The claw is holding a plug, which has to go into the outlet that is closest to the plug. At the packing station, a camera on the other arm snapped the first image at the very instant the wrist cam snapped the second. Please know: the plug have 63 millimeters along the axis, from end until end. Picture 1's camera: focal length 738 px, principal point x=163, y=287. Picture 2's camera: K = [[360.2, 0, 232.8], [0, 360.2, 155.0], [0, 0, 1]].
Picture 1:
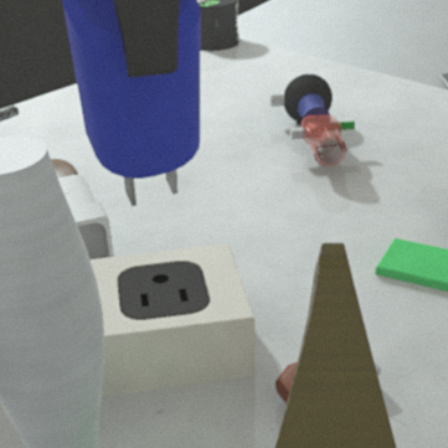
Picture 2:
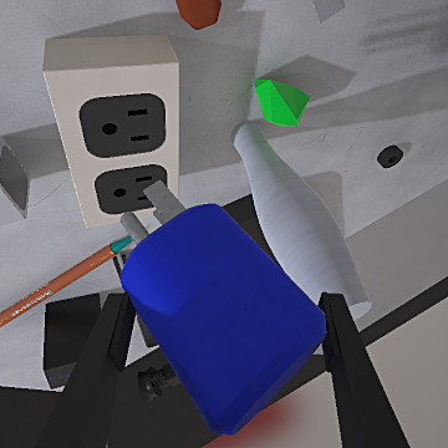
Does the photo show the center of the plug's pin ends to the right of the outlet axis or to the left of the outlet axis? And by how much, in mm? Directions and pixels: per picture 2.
0.6 mm right
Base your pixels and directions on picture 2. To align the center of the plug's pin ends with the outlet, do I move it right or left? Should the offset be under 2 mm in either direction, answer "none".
none
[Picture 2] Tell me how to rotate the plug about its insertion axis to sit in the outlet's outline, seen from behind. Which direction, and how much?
Clockwise, 12 degrees
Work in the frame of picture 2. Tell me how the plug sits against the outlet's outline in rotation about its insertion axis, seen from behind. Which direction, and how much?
Counterclockwise, 12 degrees
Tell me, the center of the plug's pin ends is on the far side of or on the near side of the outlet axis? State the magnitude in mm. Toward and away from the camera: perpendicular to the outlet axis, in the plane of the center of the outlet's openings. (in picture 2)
2.0 mm to the far side
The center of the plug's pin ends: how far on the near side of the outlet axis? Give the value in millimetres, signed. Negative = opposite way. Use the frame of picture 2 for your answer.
-2.0
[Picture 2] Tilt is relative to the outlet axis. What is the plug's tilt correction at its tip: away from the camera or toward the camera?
The tip needs 2° away from the camera.
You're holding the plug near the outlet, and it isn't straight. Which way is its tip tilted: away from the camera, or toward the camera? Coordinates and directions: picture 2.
toward
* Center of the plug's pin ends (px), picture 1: x=146, y=181
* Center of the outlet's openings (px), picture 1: x=162, y=288
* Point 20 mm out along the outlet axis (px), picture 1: x=157, y=236
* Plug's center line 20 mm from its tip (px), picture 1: x=141, y=131
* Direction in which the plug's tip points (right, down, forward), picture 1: [0.04, 0.56, 0.82]
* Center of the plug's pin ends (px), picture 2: x=142, y=205
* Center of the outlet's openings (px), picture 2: x=125, y=127
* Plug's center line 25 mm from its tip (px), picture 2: x=186, y=261
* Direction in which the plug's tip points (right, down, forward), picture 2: [-0.63, -0.56, 0.53]
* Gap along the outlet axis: 39.9 mm
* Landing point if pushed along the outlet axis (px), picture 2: x=127, y=130
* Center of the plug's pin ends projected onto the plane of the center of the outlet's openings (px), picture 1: x=156, y=290
